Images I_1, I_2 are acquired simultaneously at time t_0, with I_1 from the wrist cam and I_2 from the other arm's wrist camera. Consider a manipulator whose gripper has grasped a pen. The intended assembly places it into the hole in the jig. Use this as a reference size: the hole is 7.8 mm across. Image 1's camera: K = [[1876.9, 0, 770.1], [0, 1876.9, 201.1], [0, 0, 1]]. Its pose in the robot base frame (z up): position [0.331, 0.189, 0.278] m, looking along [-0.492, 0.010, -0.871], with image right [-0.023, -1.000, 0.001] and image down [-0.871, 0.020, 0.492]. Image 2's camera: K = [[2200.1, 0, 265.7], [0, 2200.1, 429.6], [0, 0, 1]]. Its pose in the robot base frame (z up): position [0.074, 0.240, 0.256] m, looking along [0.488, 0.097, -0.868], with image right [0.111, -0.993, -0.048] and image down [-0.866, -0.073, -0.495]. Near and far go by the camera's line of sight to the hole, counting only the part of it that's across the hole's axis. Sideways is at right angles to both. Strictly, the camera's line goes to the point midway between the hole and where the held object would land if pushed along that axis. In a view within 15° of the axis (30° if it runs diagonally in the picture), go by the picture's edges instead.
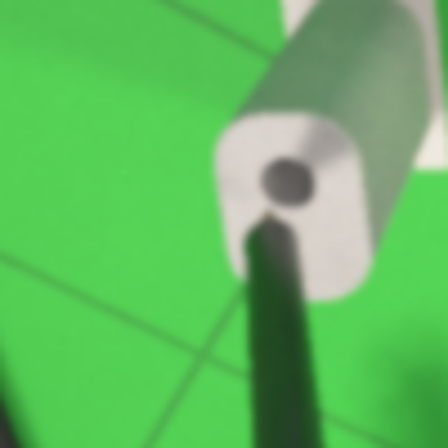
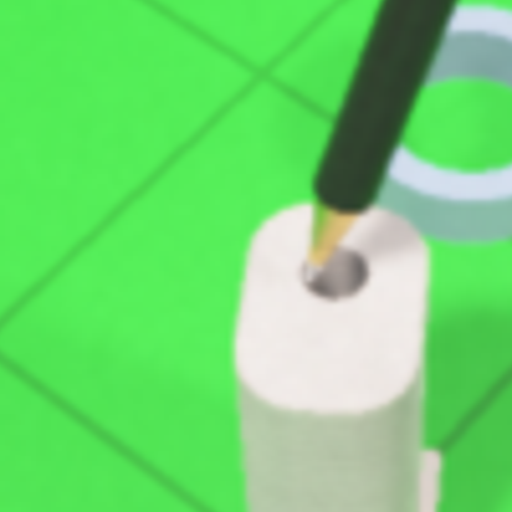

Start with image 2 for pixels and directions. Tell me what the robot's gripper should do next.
Swing the pen's tail end 16.5° to the left and 3.9° toward the viewer, pivoting on its leading end. Move the pen 2.9 mm to the right and 2.7 mm away from the viewer. Then slide it straight in.
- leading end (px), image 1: (268, 210)
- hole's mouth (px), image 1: (288, 183)
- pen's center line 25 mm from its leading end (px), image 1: (273, 272)
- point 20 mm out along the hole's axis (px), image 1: (251, 247)
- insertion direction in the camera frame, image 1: [0.00, -0.42, 0.91]
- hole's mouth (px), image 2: (334, 273)
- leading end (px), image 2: (308, 280)
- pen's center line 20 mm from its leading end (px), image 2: (359, 151)
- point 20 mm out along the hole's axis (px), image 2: (332, 151)
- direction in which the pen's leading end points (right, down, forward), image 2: [-0.25, 0.60, 0.76]
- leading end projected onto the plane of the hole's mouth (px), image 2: (308, 293)
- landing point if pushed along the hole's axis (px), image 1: (272, 203)
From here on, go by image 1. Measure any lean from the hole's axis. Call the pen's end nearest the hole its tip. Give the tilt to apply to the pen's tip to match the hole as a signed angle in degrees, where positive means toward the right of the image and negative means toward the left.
+9.9°
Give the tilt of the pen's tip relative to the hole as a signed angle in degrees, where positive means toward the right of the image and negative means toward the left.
-9.9°
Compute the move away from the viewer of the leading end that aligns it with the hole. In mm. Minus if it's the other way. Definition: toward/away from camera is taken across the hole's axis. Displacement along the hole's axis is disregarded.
-4.0
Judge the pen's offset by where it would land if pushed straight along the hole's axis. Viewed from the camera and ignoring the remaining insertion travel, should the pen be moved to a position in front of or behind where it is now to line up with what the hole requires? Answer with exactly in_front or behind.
in_front
